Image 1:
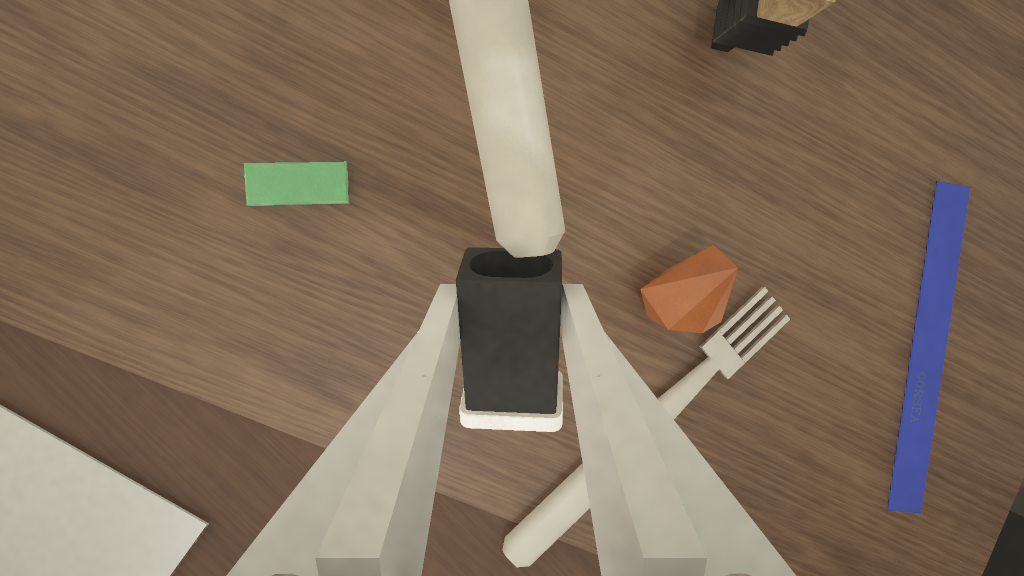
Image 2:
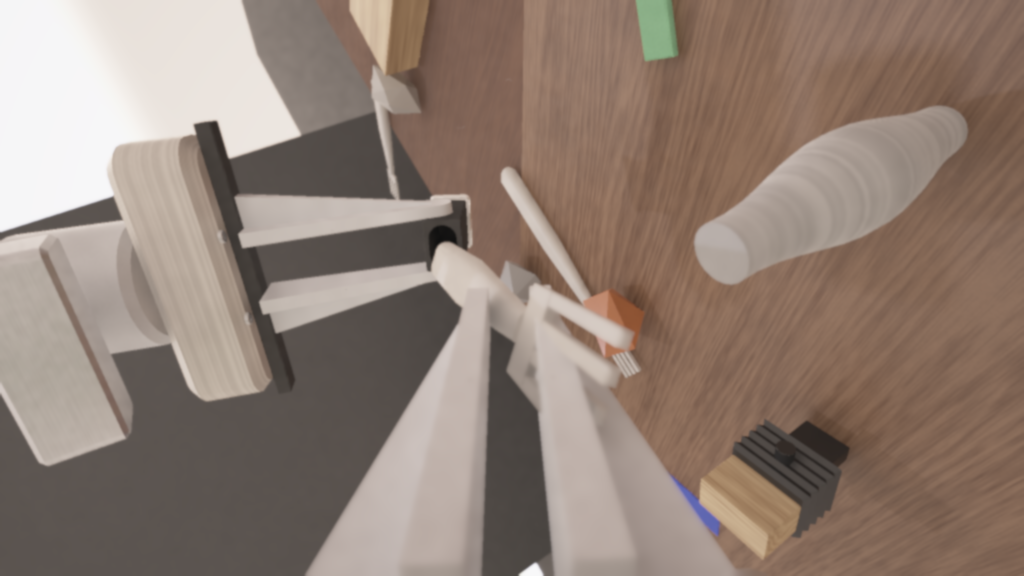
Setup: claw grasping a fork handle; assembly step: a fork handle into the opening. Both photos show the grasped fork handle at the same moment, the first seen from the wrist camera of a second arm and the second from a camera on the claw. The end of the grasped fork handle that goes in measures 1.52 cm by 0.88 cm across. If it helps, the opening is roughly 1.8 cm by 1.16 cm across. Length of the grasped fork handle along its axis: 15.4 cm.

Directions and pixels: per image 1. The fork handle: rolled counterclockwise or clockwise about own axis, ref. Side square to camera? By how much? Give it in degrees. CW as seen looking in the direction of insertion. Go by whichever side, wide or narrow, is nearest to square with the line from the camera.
Clockwise, 26.8°
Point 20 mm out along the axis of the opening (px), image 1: [509, 174]
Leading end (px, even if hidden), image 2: [443, 259]
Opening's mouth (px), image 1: [510, 263]
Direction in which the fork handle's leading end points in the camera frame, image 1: [0.18, 0.95, 0.27]
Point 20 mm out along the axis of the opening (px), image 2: [437, 262]

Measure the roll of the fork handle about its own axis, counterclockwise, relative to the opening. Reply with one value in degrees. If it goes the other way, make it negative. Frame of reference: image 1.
-21.2

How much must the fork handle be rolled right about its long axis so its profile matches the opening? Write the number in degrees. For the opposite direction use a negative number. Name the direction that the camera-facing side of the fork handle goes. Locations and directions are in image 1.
21.2

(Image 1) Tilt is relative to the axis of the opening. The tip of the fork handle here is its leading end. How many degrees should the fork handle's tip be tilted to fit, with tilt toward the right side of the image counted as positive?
-10.2°
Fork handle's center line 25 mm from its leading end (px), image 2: [453, 268]
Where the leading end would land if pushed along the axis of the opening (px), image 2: [443, 257]
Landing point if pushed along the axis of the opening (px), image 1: [533, 264]
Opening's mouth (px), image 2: [443, 246]
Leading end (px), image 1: [533, 253]
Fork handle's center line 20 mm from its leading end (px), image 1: [516, 157]

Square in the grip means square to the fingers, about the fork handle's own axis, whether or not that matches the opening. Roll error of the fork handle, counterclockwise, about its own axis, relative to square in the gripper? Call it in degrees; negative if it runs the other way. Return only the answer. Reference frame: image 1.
-19.7

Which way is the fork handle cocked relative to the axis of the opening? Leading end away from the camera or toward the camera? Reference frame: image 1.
Toward

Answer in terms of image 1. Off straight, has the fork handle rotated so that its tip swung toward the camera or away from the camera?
Toward the camera
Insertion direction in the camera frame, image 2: [-0.02, -0.37, 0.93]

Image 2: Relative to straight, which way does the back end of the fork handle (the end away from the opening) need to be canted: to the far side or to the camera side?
Far side

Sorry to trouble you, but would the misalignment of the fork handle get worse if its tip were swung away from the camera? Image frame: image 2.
Yes

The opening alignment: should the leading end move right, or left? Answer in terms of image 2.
Left
